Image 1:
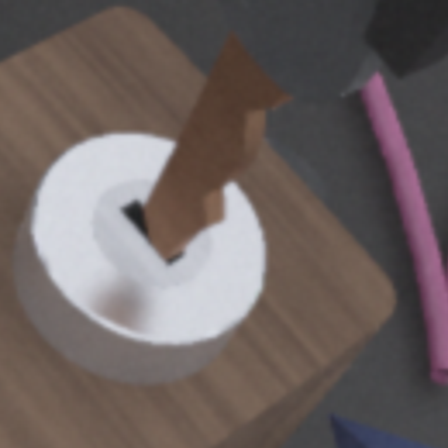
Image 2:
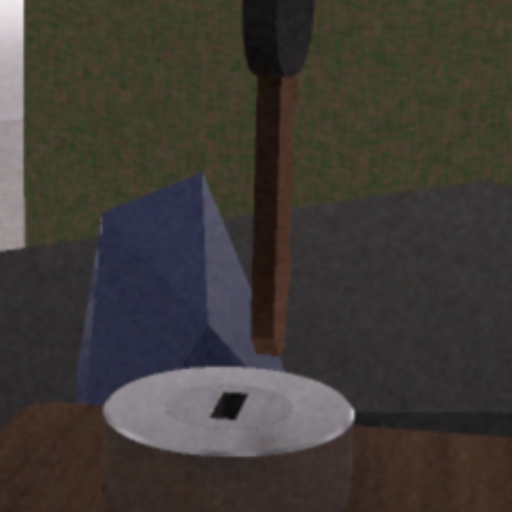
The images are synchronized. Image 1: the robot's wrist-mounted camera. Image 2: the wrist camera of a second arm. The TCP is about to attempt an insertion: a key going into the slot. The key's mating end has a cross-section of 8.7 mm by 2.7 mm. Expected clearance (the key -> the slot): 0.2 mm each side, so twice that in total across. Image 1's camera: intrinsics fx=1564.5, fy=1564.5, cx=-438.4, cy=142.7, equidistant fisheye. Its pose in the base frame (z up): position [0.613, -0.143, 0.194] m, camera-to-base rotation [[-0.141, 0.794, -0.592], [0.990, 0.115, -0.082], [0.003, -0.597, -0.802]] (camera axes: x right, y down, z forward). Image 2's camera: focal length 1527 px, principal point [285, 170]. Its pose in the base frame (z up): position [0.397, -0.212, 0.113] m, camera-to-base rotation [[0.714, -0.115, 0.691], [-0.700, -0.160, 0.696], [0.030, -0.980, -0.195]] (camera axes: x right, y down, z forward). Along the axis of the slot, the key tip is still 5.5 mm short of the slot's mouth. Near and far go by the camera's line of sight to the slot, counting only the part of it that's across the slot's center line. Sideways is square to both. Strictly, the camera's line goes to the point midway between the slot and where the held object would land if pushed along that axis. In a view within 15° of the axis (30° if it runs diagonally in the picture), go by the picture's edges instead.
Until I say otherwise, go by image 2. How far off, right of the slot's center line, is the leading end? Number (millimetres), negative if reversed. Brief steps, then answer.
Leading end at [270, 351], slot at [229, 406]
Gap along the axis ≈ 5.5 mm
Pushed straight in, it lands at [268, 396]
Its miss has a component of 39.3 px right
Scale that way ≈ 8.6 px/mm
Offset = 39.3 / 8.6 = 4.6 mm
Final answer: +4.6
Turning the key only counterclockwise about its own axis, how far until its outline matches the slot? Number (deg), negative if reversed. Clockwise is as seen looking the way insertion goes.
+5
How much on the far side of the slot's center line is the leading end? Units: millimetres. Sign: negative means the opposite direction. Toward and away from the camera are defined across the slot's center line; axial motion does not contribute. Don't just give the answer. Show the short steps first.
Image 2: leading end at [270, 351], slot at [229, 406]
Image 1: leading end at [166, 247], slot at [152, 232]
Let g be the gap along the axis, d the offset away from image 2's camera, and s the offset to the right in image 2
s ≈ 4.6 mm
In image 2 it looks 6.3 mm out along the axis: 0.94 g + 0.34 d = 6.3
In image 1 it looks 2.2 mm across the axis (right is positive): 0.96 d - 0.27 s = 2.2
Solving: g = 5.4 mm, d = 3.6 mm
Final answer: +3.6
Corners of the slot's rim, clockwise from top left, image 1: [118, 209], [137, 198], [186, 255], [168, 266]
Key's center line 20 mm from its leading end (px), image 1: [227, 137]
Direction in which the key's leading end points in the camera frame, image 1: [0.00, 0.60, 0.80]
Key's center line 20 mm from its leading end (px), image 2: [275, 184]
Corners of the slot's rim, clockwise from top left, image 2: [223, 392], [248, 394], [235, 420], [208, 418]
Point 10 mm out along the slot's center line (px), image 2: [231, 322]
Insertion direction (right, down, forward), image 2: [-0.03, 0.98, 0.19]
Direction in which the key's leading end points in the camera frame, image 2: [-0.03, 0.98, 0.19]
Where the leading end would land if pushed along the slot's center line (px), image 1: [151, 274]
